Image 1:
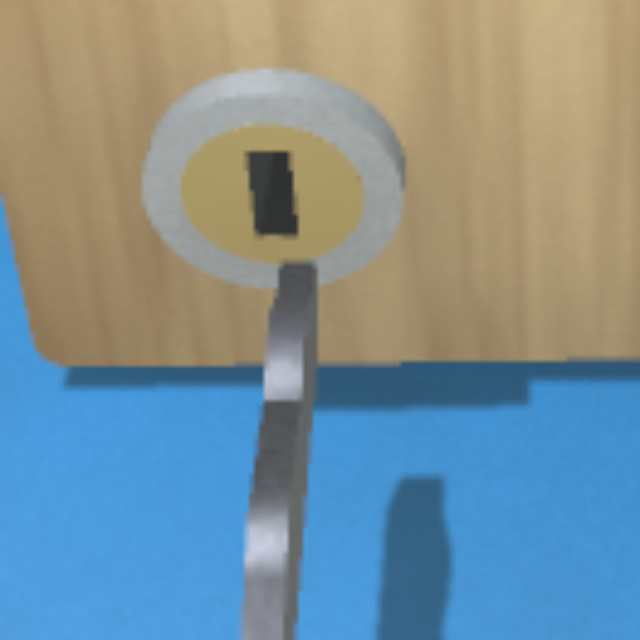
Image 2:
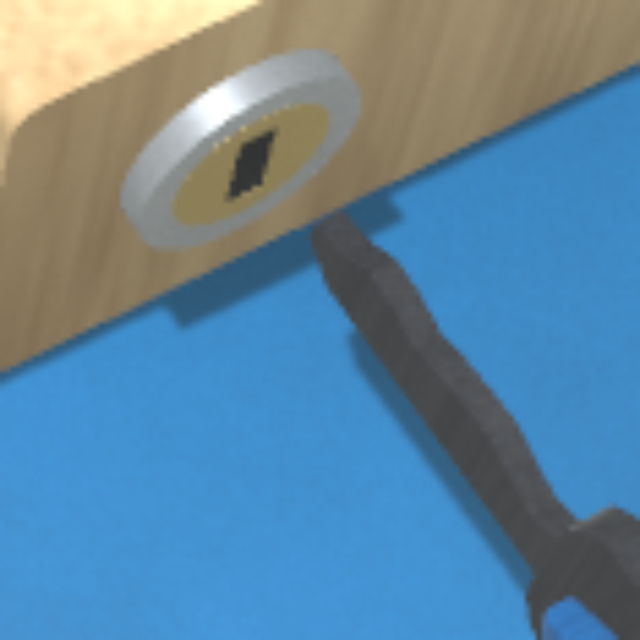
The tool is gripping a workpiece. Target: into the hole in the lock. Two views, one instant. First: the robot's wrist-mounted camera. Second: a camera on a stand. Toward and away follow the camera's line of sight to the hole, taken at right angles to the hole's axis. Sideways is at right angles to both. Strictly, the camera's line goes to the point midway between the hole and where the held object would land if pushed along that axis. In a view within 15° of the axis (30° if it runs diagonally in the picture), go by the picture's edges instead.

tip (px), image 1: (299, 271)
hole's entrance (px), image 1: (272, 195)
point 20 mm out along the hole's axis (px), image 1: (227, 416)
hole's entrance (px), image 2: (250, 165)
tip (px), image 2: (326, 223)
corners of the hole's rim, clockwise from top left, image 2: (240, 143), (277, 126), (261, 185), (224, 203)
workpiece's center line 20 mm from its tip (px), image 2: (479, 434)
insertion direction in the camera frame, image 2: [-0.46, -0.81, 0.37]
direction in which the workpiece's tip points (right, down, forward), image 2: [-0.51, -0.81, 0.28]
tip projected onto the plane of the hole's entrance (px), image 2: (279, 158)
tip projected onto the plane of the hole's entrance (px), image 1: (311, 206)
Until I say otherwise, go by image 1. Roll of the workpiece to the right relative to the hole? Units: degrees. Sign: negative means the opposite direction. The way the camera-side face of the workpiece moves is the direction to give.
0
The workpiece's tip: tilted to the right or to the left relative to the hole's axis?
left
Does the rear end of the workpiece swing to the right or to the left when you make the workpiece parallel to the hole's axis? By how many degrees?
left, 4 degrees
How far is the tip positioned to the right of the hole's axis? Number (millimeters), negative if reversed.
2.9
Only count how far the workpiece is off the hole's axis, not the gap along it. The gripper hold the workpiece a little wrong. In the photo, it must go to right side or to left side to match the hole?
Left side
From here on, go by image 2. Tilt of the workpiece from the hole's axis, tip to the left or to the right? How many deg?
left, 1 degree
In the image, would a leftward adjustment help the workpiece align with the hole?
Yes
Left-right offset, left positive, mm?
-2.0 mm
